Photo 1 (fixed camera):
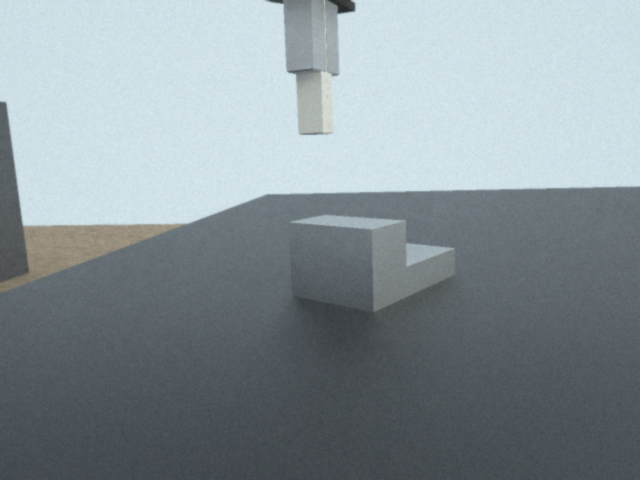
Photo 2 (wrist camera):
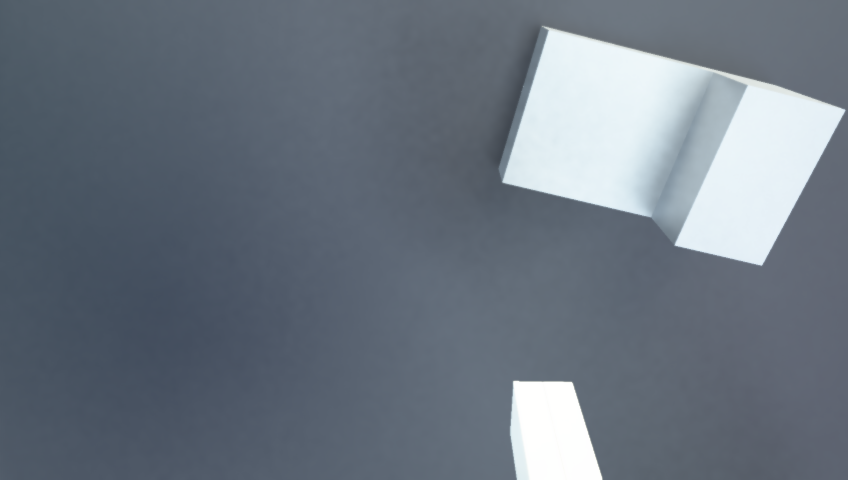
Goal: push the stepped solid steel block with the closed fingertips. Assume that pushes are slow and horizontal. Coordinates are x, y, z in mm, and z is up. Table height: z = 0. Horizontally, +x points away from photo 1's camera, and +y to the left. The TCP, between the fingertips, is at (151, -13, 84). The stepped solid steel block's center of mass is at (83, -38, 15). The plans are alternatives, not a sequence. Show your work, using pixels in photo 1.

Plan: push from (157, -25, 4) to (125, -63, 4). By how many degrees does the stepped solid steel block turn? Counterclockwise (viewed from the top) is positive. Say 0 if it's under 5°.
Center of mass: (367, 262)
Path: (337, 254) to (401, 262)
Looking along the push, its line passes 48 mm left of the center of mass.
Pushing on the left turns it clockwise.
Answer: -24

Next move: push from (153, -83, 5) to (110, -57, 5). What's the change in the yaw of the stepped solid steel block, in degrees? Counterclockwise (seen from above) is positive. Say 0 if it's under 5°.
Center of mass: (367, 262)
Path: (425, 251) to (395, 267)
Looking along the push, its line passes 1 mm left of the center of mass.
That leaves almost no lever to turn it.
Answer: 0

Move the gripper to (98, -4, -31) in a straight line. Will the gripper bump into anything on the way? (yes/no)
Path of the gripper's tip: (316, 134) to (306, 335)
Height above the table: 84 mm to -31 mm
After 94 mm, a finger hits the table at (315, 282).
Answer: yes
